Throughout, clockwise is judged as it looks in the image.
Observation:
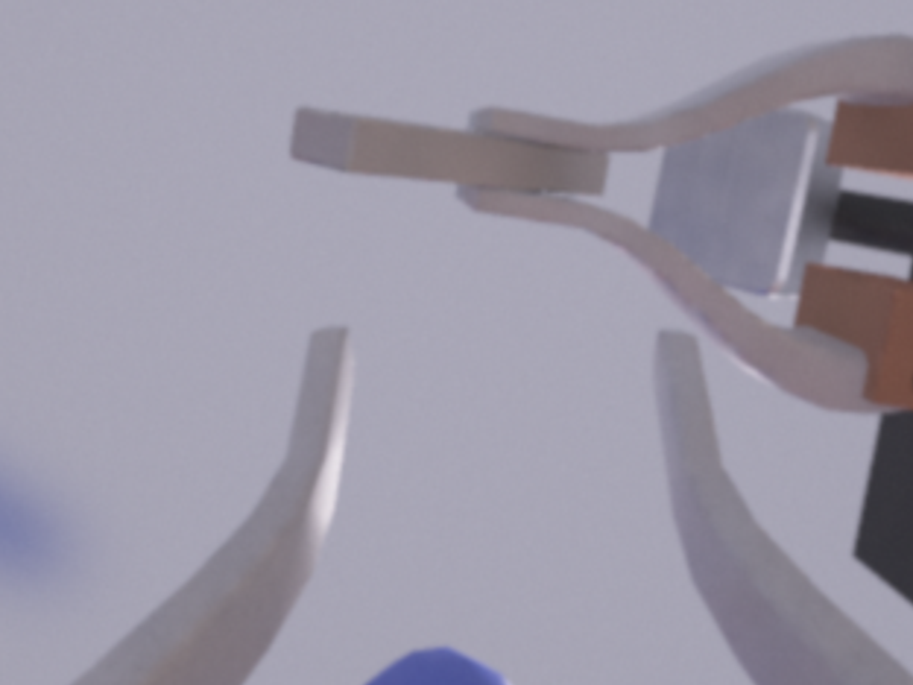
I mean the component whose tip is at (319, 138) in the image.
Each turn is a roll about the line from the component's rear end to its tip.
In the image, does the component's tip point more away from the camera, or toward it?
Toward
